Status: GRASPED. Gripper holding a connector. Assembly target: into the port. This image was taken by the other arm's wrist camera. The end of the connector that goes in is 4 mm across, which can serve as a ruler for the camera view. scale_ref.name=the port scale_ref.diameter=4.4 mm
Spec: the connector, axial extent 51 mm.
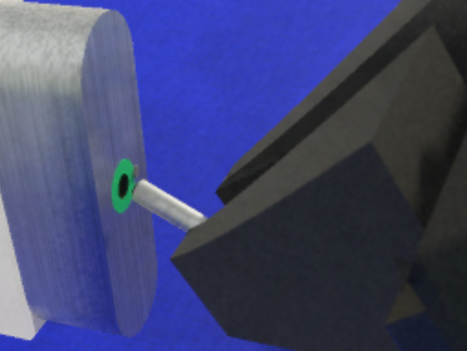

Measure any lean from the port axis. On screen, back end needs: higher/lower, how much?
Higher, 20°
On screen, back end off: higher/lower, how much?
Lower, 20°
